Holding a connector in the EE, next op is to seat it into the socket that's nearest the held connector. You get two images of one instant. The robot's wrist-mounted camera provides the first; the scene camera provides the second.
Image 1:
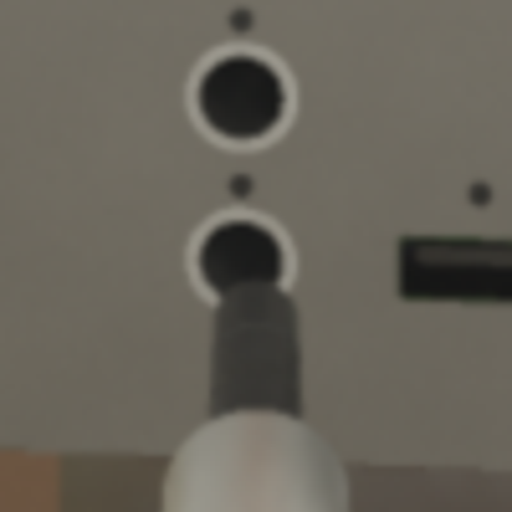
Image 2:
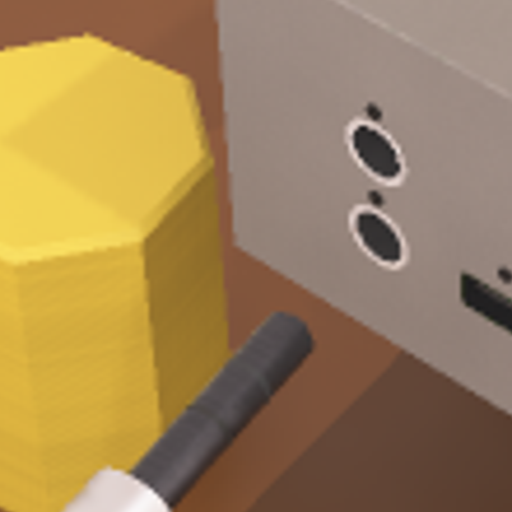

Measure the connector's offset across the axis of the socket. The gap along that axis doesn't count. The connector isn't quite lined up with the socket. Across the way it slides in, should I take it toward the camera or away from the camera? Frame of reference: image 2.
away
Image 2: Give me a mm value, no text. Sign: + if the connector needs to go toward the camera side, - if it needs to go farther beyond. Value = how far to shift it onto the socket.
-3.1
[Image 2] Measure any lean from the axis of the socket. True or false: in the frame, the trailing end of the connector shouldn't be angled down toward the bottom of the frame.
True
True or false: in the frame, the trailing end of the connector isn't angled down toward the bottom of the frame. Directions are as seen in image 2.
False
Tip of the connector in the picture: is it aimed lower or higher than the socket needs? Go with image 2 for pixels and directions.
higher
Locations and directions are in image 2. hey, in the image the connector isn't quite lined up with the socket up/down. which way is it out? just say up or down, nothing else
down
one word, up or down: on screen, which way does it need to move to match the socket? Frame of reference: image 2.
up
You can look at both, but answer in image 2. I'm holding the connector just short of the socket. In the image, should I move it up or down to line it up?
up
